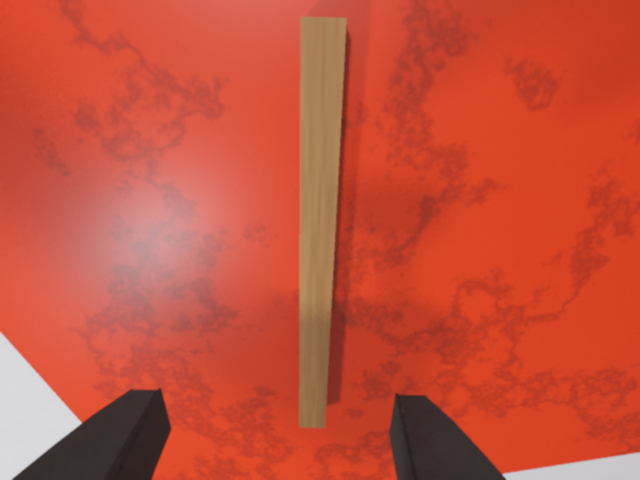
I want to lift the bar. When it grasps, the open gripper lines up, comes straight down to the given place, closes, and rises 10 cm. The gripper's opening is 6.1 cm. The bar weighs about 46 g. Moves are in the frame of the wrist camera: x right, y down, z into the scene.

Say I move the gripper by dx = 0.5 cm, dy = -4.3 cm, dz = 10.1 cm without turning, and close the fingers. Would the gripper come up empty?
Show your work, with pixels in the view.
Open fingertips: [253, 245] and [365, 248]
Their height above the table: 0.8 cm
Way in: clear.
The fingers overlap it by 0.9 cm from their tips.
Width at the pads: 1.7 cm
Once gripped, the pads press on it head-on.
Weight: about 46 g
Center of mass: [316, 271], 1.6 cm horizontally from the middle of where it's gripped
The pads can hold that.
Answer: No

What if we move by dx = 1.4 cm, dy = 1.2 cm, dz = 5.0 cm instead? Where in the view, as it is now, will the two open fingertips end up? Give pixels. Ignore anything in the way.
[253, 381] and [402, 384]

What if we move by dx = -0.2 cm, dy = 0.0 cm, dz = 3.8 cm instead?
[204, 362] and [367, 365]

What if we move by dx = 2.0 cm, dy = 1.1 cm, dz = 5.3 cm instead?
[267, 375] and [413, 378]

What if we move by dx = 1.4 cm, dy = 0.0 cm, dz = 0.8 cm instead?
[227, 395] and [434, 399]
